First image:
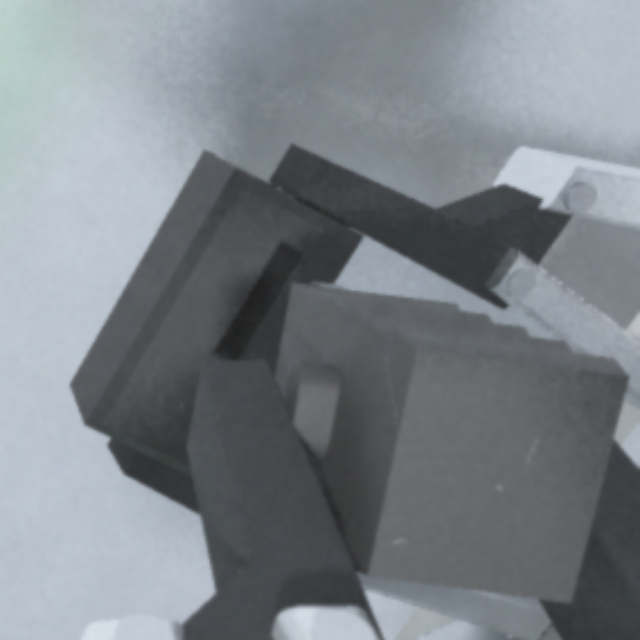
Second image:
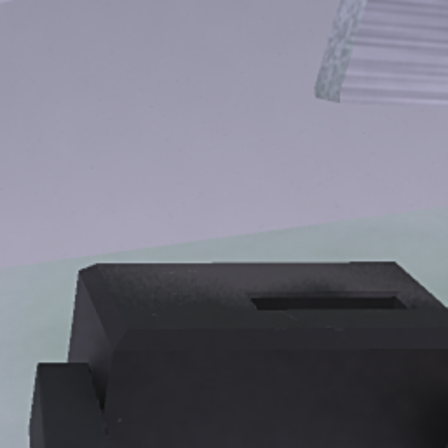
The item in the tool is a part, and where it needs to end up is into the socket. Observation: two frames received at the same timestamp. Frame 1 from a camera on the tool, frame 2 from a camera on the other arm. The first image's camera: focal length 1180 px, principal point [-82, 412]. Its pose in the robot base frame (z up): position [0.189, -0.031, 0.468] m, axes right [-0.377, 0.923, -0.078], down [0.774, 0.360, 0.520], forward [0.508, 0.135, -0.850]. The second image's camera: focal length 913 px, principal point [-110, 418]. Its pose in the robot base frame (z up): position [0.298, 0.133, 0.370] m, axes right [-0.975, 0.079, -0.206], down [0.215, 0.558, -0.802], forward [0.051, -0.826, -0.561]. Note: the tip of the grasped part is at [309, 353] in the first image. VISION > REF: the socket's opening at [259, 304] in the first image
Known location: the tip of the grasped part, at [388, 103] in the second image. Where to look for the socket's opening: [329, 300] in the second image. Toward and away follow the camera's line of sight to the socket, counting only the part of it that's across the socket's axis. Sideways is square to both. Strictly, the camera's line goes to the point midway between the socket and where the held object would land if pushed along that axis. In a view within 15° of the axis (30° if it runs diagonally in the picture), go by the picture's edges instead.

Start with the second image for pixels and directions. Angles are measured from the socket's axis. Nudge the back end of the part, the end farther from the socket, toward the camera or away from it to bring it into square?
Toward the camera
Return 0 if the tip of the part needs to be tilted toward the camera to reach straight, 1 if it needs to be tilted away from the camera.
1
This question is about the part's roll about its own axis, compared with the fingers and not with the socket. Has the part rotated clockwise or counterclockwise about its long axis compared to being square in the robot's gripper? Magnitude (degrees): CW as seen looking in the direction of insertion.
Clockwise, 8 degrees
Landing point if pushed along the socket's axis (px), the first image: [258, 304]
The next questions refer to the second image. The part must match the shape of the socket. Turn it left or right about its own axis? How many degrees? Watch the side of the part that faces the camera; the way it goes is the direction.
Left, 20 degrees
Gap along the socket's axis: 24.3 mm
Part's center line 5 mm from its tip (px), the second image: [403, 55]
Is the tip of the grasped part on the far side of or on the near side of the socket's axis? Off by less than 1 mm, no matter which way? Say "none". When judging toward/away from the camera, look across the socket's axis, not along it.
none
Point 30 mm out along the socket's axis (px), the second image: [404, 49]
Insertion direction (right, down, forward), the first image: [0.00, -0.35, 0.94]
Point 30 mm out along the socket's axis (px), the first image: [324, 367]
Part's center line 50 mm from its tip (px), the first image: [452, 450]
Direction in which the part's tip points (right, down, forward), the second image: [-0.09, 0.89, 0.45]
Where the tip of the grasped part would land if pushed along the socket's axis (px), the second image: [329, 300]
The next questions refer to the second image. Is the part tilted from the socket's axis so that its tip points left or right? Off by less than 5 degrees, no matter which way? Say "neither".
neither
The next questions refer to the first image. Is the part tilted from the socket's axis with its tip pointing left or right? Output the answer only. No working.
Right
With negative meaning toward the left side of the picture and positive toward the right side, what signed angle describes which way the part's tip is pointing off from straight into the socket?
+4°
